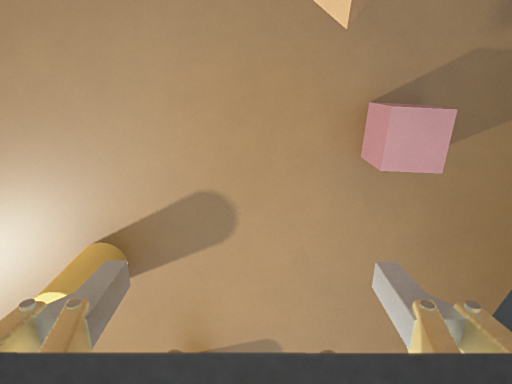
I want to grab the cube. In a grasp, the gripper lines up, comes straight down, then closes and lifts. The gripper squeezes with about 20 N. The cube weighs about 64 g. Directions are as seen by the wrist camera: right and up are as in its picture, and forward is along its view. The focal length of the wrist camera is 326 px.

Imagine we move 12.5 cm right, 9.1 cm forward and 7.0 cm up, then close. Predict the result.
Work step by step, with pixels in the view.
Open fingertips: [355, 142] and [502, 143]
Their height above the table: 2.1 cm
Way in: clear.
The fingers overlap it by 2.1 cm from their tips.
Width at the pads: 4.1 cm
Once gripped, the pads press on it head-on.
Weight: about 64 g
Center of mass: [403, 135], 0.5 cm horizontally from the middle of where it's gripped
The pads can hold that.
Answer: It's held firmly, and lifts cleanly.
